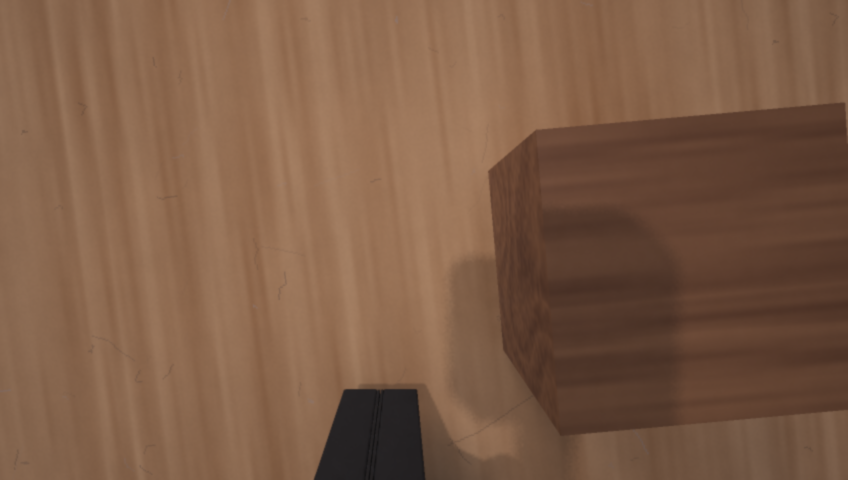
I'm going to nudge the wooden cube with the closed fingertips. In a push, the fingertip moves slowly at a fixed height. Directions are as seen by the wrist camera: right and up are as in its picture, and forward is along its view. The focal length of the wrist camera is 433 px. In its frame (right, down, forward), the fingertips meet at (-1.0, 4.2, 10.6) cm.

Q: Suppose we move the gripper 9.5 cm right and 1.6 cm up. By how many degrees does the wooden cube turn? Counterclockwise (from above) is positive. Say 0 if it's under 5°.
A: 0
